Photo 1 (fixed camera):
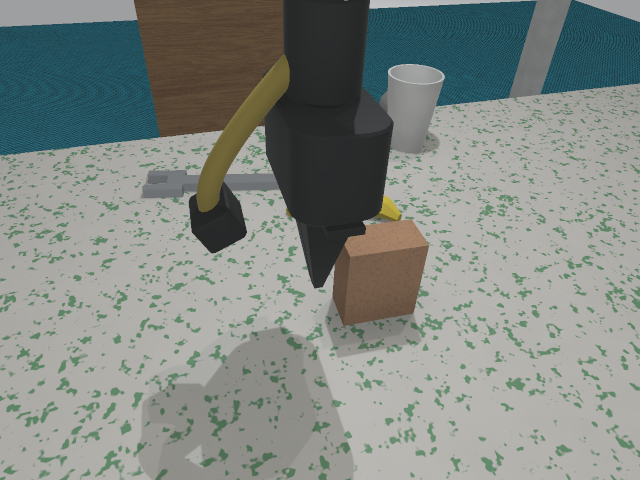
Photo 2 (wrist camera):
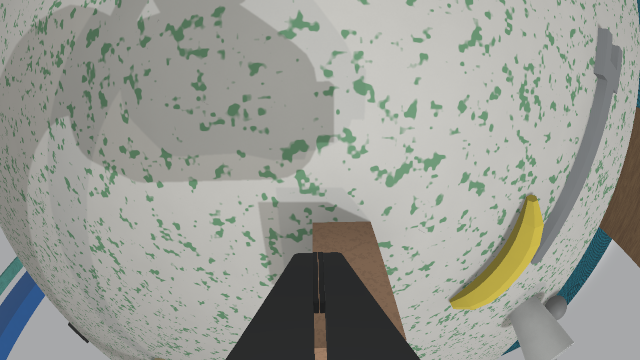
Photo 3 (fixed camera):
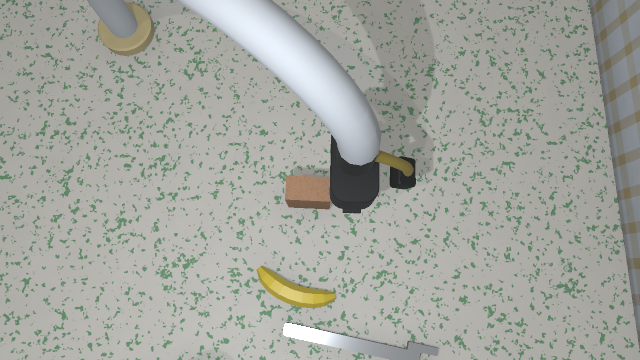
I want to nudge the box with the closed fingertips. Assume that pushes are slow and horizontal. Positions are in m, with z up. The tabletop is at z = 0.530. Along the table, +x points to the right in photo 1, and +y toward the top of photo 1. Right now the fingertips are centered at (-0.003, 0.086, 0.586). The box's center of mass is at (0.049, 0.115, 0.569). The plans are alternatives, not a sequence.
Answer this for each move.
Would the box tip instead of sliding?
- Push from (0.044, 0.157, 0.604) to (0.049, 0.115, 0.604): Yes
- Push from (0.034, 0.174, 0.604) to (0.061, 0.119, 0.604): Yes
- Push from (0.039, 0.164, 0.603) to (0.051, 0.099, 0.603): Yes
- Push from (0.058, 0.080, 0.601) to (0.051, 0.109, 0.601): Yes
